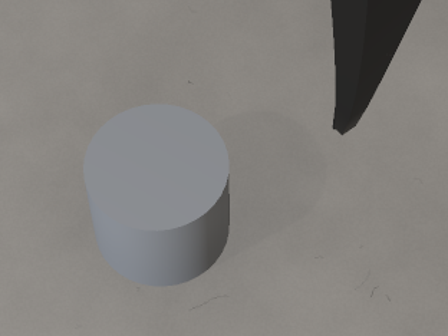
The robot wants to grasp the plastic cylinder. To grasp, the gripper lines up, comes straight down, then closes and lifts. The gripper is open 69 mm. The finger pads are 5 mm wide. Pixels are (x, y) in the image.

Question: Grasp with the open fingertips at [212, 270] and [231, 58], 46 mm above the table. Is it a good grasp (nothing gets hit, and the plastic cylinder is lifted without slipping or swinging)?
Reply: No.
